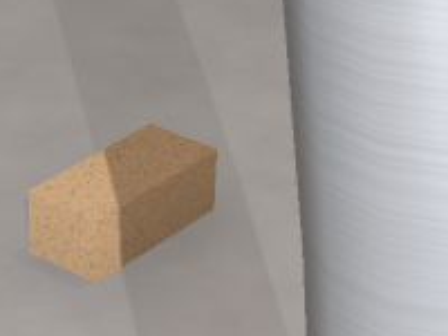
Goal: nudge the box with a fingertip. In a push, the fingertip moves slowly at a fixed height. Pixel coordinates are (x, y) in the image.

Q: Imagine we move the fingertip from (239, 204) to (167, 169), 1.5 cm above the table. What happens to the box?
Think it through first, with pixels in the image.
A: In the image, it goes mostly left.
The center of mass is at (124, 200).
The push's line passes above the center of mass.
Pushing left, above the center of mass, turns it counterclockwise.
Answer: It slides, and turns counterclockwise by about 35° (seen from above).
